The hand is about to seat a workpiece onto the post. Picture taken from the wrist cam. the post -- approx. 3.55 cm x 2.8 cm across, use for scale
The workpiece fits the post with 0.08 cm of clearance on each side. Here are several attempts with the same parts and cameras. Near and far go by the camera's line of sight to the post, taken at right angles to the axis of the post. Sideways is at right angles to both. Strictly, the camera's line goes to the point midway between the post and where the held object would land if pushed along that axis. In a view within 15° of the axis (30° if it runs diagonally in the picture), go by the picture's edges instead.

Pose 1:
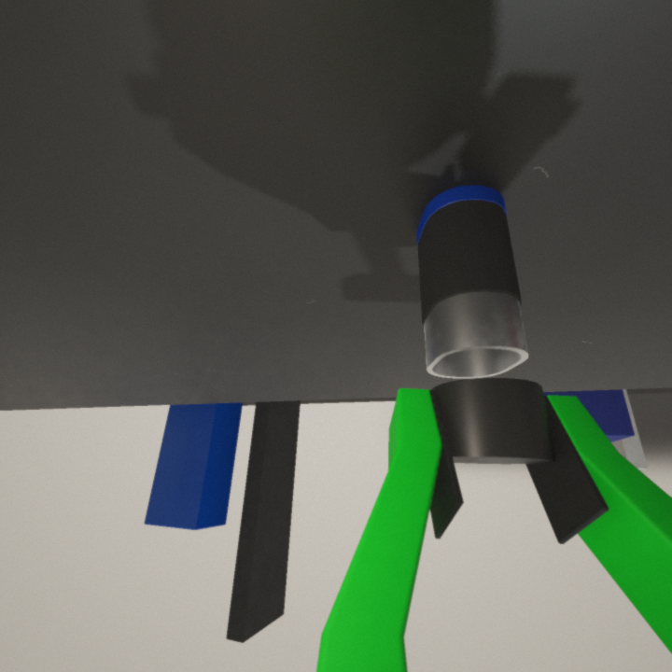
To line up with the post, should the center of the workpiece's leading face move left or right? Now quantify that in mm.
0 mm

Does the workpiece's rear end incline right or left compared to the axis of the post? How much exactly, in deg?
0°

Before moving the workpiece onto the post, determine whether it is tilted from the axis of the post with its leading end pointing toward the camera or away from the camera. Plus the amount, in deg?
0°

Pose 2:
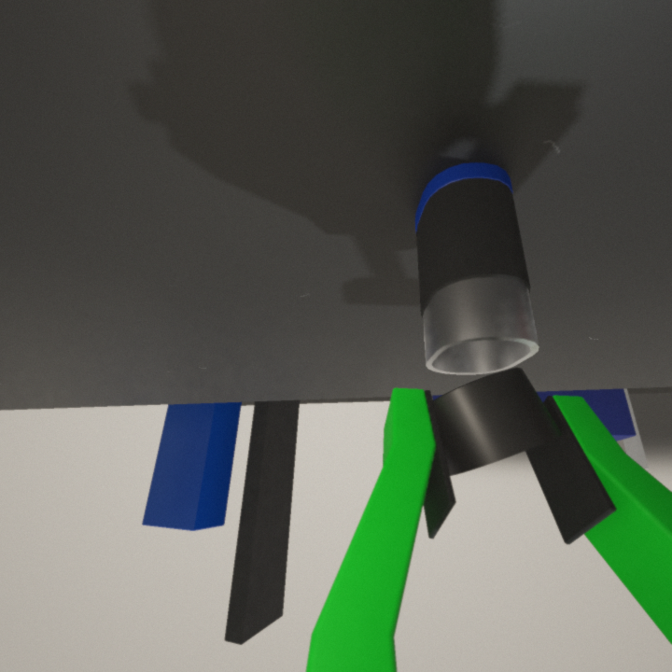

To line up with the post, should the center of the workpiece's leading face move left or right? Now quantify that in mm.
5 mm right

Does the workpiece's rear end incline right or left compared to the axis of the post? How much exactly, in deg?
21° right

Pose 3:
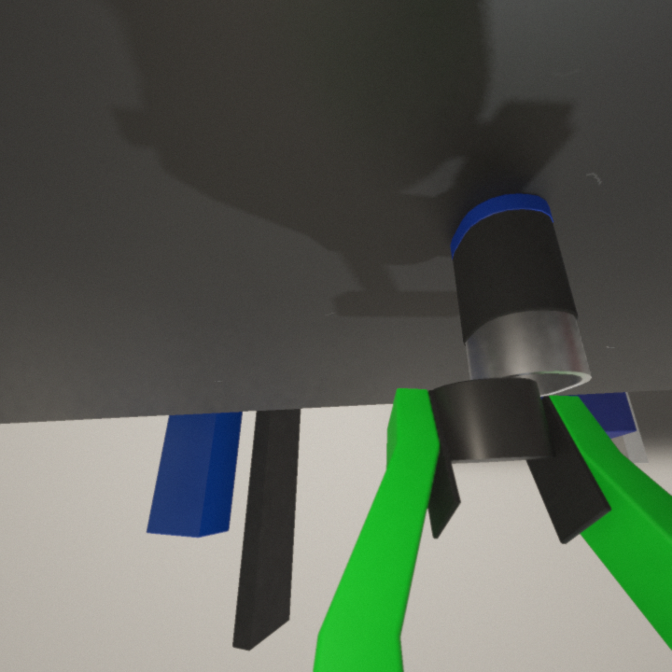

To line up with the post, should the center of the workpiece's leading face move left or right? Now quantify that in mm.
15 mm right

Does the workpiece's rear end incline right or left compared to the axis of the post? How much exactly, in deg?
3° right
